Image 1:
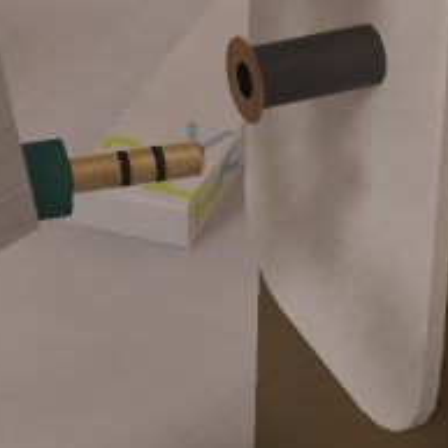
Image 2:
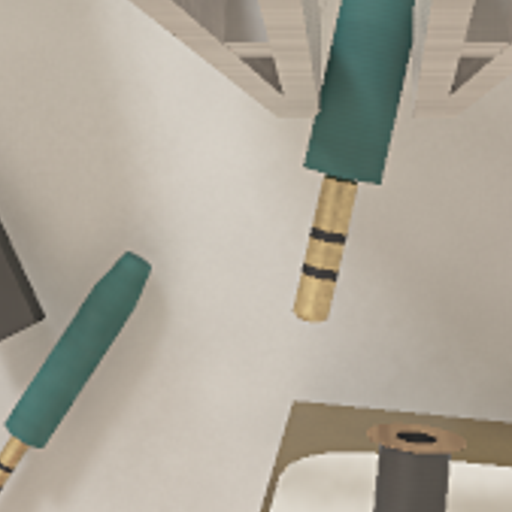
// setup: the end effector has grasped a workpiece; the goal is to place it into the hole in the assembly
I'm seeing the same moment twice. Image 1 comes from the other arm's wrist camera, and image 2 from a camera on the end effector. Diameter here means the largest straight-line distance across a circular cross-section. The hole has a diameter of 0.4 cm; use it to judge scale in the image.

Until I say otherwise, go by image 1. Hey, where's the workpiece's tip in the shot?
(202,157)
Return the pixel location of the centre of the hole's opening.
(244,80)
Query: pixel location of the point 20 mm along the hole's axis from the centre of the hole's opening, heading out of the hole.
(66,116)
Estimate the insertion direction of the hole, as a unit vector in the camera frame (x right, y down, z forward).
[0.93, -0.18, 0.32]
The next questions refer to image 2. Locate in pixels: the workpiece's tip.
(309,319)
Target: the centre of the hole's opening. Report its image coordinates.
(416,438)
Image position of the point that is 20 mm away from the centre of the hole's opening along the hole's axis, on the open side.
(436,223)
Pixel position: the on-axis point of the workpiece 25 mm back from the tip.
(367,63)
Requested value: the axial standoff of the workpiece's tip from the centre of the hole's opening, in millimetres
9.7 mm
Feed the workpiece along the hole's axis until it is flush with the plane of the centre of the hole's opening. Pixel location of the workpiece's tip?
(299,423)
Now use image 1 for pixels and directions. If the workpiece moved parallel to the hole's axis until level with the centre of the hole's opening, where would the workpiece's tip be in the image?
(290,138)
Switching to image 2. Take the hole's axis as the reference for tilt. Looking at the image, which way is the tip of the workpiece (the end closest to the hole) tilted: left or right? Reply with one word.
left
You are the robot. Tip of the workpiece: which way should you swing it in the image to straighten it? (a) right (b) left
a
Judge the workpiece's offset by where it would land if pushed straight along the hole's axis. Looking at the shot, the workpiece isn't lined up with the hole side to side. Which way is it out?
Left
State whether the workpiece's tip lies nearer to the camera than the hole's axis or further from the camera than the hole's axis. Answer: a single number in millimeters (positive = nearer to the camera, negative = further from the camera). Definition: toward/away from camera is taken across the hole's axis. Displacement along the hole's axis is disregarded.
-0.9
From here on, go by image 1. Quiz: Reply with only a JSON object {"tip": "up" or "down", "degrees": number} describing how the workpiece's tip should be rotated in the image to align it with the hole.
{"tip": "up", "degrees": 4}
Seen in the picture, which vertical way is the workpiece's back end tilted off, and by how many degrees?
Up, 4°
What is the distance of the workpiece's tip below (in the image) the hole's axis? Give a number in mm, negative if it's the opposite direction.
+6.8
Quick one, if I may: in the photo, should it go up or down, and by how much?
Up, 6.8 mm
